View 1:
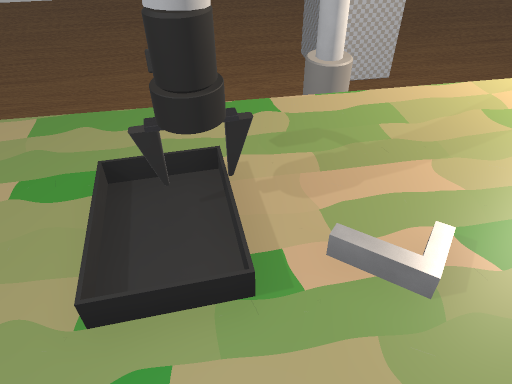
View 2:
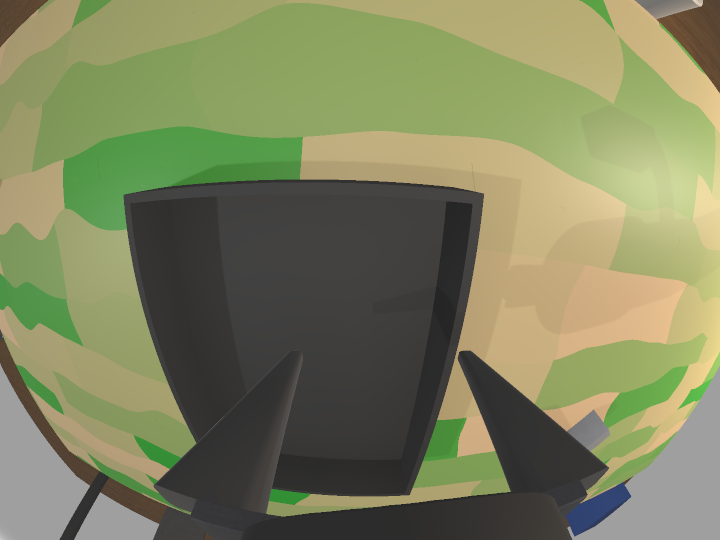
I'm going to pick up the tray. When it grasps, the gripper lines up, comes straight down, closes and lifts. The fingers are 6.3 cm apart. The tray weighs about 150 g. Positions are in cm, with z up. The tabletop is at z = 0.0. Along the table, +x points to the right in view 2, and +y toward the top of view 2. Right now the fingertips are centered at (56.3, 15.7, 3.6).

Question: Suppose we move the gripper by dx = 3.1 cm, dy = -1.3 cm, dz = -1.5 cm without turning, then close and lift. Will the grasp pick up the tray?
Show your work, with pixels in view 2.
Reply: Open fingertips: (377, 358) and (501, 353)
Their height above the table: 2.2 cm
Way in: clear.
The fingers overlap it by 1.2 cm from their tips.
Width at the pads: 0.3 cm
Once gripped, the pads press on it head-on.
Weight: about 150 g
Center of mass: (300, 373), 7.2 cm horizontally from the middle of where it's gripped
The pads can hold that.
Answer: Yes.

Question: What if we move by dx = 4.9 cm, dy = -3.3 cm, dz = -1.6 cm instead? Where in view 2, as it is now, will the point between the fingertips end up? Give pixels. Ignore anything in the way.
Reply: (469, 384)

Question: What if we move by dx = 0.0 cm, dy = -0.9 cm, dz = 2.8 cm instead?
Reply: (386, 427)

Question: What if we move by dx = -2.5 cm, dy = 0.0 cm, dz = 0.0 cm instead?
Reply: (318, 357)

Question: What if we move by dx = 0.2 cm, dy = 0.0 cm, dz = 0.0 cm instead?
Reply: (386, 357)

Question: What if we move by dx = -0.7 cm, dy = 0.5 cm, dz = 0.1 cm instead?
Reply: (365, 347)

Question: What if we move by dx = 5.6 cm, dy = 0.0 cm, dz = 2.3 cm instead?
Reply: (532, 383)

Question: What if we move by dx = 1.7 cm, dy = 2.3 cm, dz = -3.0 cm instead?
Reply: (415, 276)
